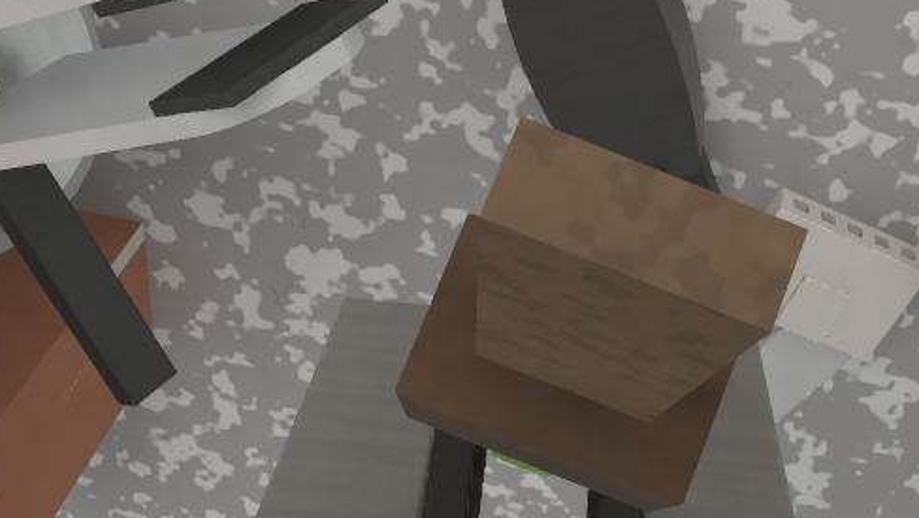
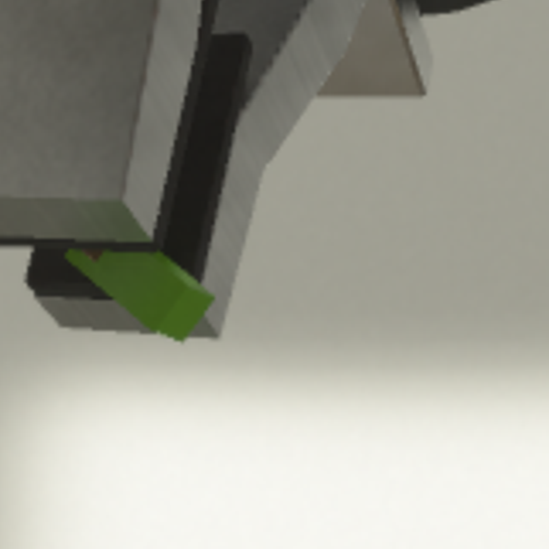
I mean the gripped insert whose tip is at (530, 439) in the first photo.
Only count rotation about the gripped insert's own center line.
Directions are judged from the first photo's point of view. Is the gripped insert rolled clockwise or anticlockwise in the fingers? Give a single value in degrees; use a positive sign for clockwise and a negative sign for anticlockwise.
16.2
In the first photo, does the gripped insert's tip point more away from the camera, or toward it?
away
